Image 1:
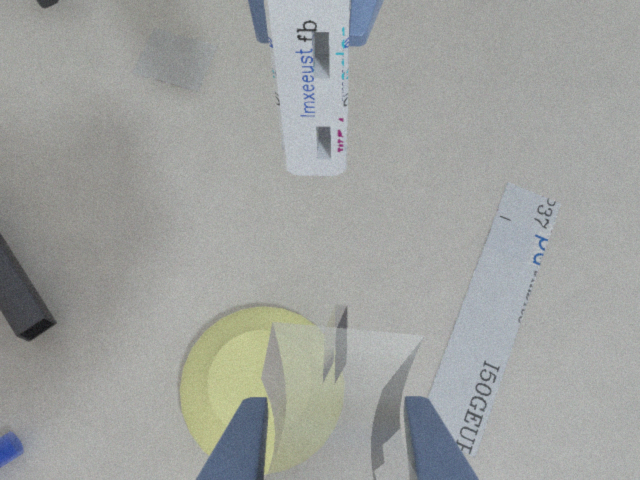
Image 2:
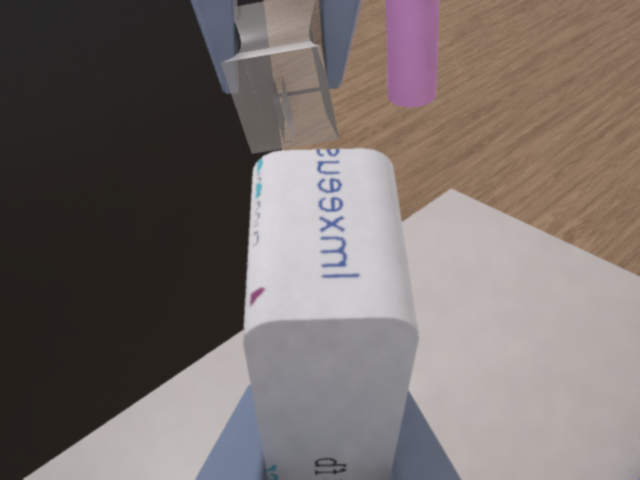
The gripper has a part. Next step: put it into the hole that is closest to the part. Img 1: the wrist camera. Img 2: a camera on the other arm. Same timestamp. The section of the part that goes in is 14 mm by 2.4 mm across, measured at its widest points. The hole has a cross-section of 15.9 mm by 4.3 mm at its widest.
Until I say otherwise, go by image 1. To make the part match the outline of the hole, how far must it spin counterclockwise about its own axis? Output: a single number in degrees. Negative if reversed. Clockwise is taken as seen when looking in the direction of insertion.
10
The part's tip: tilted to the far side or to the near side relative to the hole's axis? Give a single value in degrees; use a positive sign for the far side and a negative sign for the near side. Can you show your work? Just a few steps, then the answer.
Tip at [335, 317]
30 mm back along its center line: [331, 470]
If it were straight, that would be at [331, 470]
The difference has a component of 0.0 px to the near side
At about 1.02 px/mm, that's 0.0 / 1.02 = 0.0 mm
Its rear end leans asin(0.0 / 30) = 0° that way
So: 0
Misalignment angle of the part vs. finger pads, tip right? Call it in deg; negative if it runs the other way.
2
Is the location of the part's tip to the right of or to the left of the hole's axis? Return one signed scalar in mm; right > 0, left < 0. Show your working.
Tip at [335, 317], hole at [321, 56]
Gap along the axis ≈ 70.7 mm
Pushed straight in, it lands at [343, 65]
Its miss has a component of 22.4 px right
Scale that way ≈ 3.87 px/mm
Offset = 22.4 / 3.87 = 5.8 mm
So: 5.8
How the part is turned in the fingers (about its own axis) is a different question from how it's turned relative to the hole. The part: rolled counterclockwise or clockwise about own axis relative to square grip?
Clockwise
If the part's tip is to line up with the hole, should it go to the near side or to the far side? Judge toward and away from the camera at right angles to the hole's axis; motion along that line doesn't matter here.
Near side
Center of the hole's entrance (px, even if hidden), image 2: [308, 338]
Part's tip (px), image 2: [283, 123]
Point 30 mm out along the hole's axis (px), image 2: [305, 225]
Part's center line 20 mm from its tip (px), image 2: [283, 80]
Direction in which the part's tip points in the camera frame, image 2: [0.03, 0.76, -0.65]
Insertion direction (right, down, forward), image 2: [0.03, 0.76, -0.65]
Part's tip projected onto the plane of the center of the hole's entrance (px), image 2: [280, 347]
